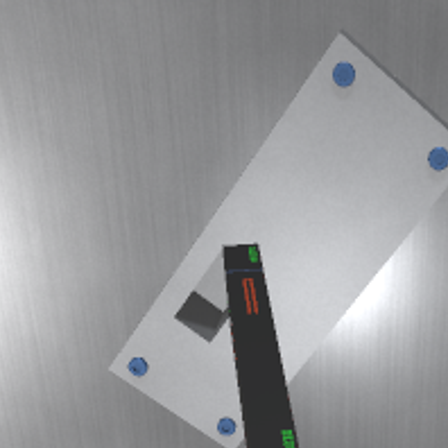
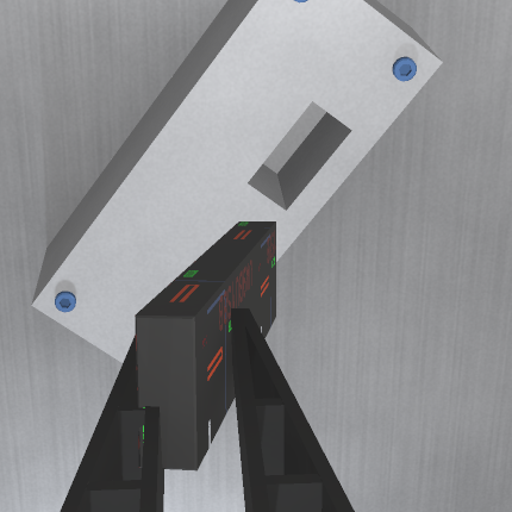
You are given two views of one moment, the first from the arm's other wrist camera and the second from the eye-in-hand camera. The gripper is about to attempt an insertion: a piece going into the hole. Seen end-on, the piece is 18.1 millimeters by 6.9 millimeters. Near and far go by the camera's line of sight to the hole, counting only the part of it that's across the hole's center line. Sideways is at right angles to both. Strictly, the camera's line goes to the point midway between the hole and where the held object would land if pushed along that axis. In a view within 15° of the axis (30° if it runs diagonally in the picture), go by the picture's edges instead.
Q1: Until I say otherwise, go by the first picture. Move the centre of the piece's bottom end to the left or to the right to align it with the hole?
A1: left
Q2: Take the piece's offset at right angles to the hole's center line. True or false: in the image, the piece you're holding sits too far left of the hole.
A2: False
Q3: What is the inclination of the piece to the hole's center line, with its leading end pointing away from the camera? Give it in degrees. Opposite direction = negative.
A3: -8
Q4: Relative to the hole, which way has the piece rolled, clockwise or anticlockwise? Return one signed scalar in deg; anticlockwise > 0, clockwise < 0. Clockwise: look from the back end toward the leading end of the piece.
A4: 39
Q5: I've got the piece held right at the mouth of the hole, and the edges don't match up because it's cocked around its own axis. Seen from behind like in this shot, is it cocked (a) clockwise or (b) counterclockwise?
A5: b
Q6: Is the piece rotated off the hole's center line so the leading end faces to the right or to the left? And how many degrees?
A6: left, 16°
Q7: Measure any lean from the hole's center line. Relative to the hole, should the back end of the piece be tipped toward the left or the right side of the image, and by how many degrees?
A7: Toward the left side, 16 degrees
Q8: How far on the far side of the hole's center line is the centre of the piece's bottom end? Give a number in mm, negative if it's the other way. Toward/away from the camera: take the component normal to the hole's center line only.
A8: -15
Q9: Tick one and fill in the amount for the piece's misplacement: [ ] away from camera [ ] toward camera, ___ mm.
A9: Toward camera, 15 mm
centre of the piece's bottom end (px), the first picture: [243, 286]
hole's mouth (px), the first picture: [216, 296]
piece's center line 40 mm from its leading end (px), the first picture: [263, 410]
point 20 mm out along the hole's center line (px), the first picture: [203, 323]
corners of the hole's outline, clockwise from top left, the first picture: [224, 245], [261, 274], [210, 343], [173, 317]
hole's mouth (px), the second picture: [299, 157]
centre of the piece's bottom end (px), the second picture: [257, 269]
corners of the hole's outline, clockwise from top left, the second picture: [312, 101], [352, 130], [286, 210], [247, 183]
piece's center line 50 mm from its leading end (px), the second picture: [217, 324]
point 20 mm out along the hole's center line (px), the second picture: [309, 189]
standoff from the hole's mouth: 31 mm
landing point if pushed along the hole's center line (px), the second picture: [248, 211]
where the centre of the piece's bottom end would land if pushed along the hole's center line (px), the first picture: [259, 247]
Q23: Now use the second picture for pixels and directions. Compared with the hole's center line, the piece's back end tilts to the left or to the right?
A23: left
